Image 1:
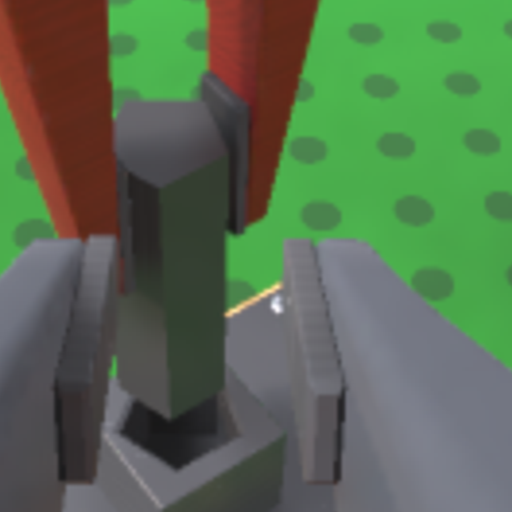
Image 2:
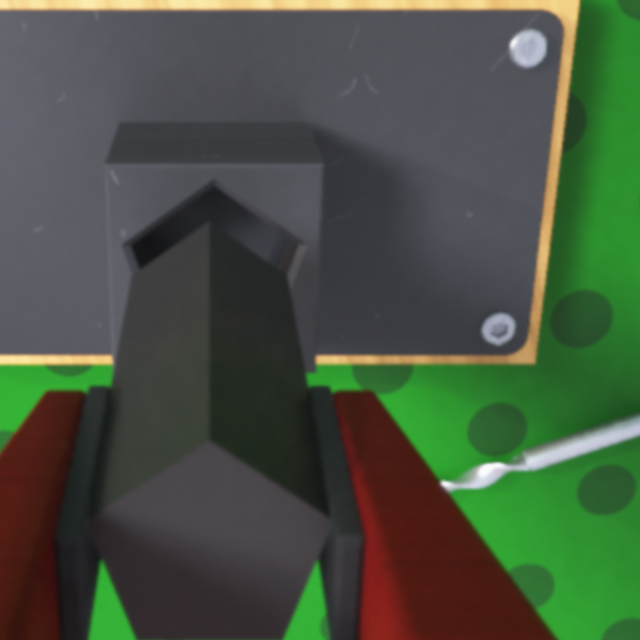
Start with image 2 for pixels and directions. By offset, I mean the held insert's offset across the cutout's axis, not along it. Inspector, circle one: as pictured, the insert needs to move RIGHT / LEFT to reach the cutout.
Right
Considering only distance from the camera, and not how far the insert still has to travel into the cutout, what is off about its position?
It is too close to the camera
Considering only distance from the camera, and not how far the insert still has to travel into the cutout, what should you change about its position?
Move it farther from the camera
